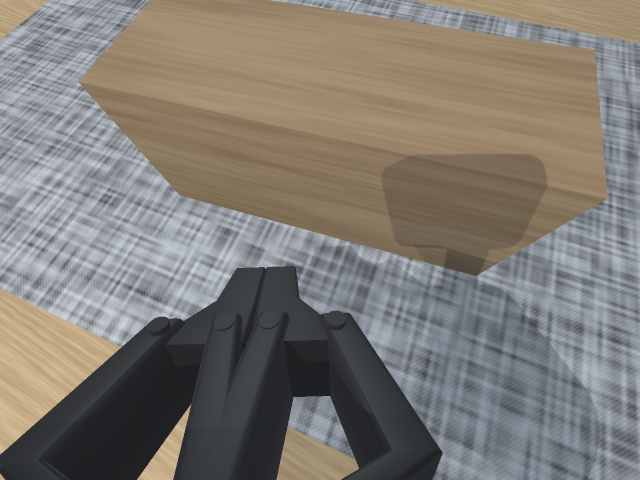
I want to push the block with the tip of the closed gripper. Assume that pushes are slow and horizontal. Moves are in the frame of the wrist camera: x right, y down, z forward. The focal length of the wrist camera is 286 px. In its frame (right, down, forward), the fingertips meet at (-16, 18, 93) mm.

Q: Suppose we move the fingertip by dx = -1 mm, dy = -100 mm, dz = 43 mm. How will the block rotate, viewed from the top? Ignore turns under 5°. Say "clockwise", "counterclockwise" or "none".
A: clockwise

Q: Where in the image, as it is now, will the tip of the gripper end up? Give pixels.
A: (283, 65)
